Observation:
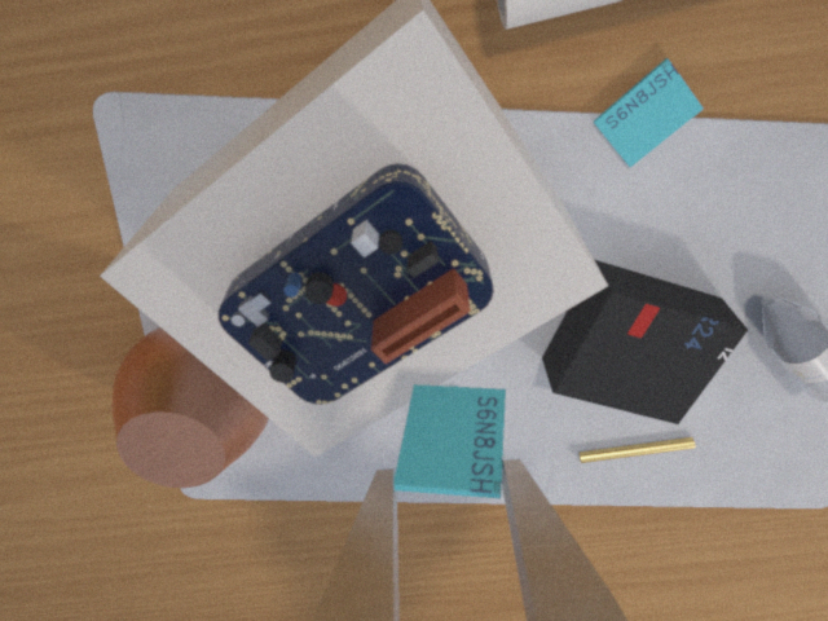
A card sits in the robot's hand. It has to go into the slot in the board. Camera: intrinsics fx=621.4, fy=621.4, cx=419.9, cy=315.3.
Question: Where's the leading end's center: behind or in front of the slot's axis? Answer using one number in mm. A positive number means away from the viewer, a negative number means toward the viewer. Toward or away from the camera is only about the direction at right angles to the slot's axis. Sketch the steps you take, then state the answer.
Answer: Leading end at (459, 388), slot at (420, 330)
Gap along the axis ≈ 9.7 mm
Pushed straight in, it lands at (456, 366)
Its miss has a component of 38.1 px away from the viewer
Scale that way ≈ 3.01 px/mm
Offset = 38.1 / 3.01 = 12.7 mm
So: 12.7
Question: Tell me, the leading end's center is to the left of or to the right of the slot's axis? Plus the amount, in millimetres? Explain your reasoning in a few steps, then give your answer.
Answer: Leading end at (459, 388), slot at (420, 330)
Gap along the axis ≈ 9.7 mm
Pushed straight in, it lands at (456, 366)
Its miss has a component of 33.7 px to the right
Scale that way ≈ 3.72 px/mm
Offset = 33.7 / 3.72 = 9.1 mm
So: right, 9.1 mm
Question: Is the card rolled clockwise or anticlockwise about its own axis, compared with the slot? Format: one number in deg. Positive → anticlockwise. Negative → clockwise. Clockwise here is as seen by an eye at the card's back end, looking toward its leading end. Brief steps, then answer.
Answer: Across its leading end, its midline runs from (414, 386) to (505, 391)
Matched to the slot, that would run from (422, 404) to (498, 372)
So it's rolled about 33° clockwise
So: -33
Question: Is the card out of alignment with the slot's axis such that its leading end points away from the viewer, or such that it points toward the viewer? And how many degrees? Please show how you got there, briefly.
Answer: If it were straight, the card would be seen about 40° from end-on
It's seen about 46° from end-on
Its back end leans 46 - 40 = 6° away from the viewer, so its leading end points toward the viewer
So: toward, 6°
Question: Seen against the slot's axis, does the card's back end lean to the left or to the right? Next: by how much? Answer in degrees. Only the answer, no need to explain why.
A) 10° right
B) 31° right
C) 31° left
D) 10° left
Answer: D
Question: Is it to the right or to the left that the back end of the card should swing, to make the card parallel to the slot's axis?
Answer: right
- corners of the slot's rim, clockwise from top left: (381, 350), (455, 303), (460, 310), (386, 356)
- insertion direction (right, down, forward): [-0.02, -0.54, 0.84]
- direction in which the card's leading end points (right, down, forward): [0.14, -0.62, 0.77]
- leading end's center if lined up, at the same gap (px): (421, 352)
